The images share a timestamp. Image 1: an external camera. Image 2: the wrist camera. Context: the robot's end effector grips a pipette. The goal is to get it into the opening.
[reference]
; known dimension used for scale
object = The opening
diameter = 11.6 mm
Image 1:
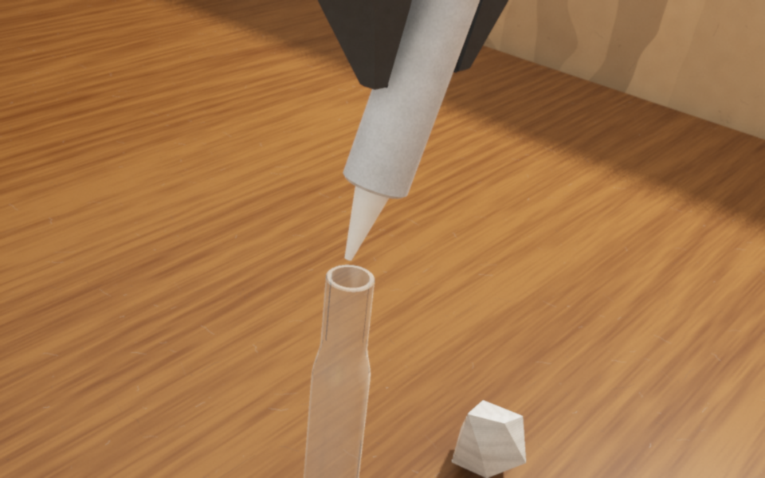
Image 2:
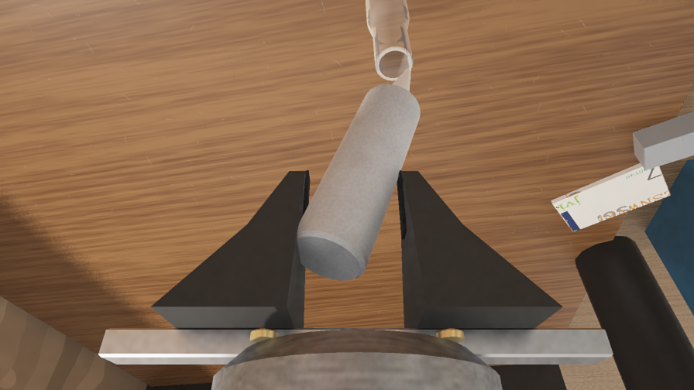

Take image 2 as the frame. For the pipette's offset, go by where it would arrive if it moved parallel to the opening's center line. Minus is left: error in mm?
4.5 mm
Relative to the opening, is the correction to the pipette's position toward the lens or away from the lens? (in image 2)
Away from the lens
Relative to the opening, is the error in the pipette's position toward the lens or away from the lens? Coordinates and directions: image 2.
Toward the lens
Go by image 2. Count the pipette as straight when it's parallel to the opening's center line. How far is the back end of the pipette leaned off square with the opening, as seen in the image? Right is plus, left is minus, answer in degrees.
-18°
